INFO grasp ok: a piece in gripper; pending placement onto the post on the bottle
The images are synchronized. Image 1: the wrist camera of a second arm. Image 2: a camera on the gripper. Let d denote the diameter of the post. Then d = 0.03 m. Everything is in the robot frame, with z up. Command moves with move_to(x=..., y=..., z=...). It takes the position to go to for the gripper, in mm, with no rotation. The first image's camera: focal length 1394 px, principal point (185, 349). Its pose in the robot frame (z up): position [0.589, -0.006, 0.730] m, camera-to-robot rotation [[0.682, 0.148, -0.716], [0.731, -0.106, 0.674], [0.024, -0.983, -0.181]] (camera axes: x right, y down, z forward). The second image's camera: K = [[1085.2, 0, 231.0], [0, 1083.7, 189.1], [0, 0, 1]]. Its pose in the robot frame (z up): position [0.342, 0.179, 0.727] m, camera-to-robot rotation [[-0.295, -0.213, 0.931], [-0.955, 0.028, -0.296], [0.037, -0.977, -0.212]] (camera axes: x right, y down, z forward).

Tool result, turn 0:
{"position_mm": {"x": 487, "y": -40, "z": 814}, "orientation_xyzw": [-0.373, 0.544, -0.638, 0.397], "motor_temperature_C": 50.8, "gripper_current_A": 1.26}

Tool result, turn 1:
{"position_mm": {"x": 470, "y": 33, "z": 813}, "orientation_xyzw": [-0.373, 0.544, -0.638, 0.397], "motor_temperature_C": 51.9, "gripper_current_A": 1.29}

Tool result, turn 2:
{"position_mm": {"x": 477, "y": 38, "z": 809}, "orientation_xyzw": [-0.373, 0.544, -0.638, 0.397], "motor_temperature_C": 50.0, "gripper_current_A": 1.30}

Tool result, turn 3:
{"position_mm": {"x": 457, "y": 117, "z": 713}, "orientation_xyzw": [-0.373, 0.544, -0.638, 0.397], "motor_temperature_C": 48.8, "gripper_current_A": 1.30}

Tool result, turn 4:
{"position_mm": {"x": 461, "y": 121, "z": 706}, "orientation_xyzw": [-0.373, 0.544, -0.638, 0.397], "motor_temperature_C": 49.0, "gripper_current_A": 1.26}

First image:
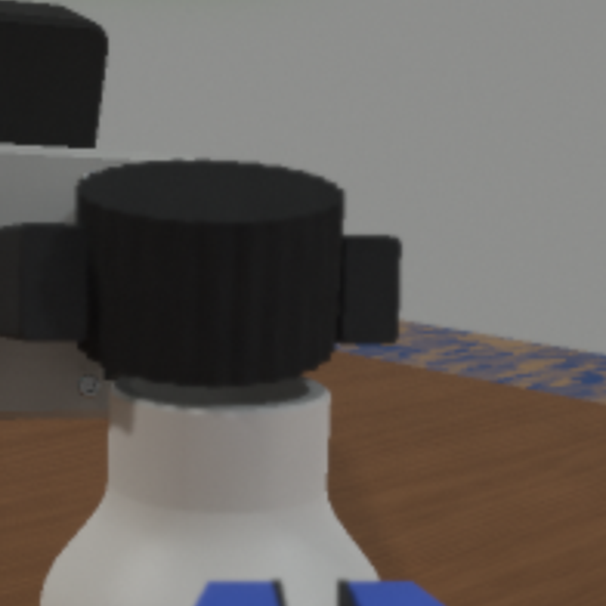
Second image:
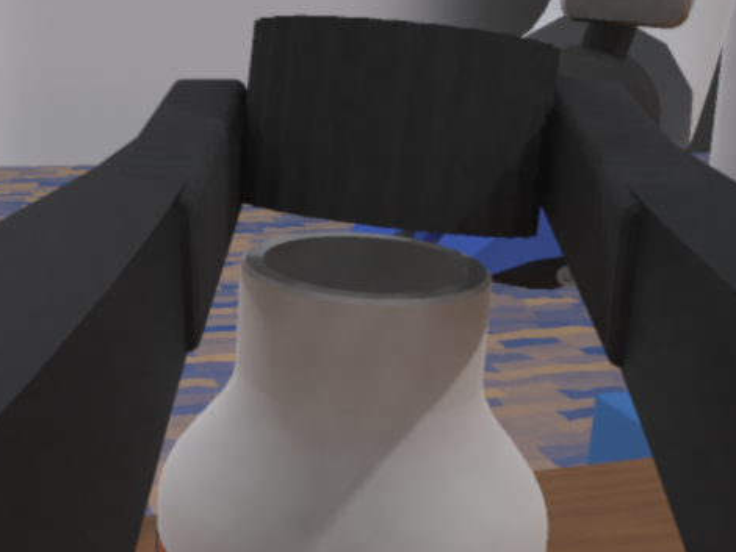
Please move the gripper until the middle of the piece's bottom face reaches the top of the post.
move_to(x=463, y=122, z=700)
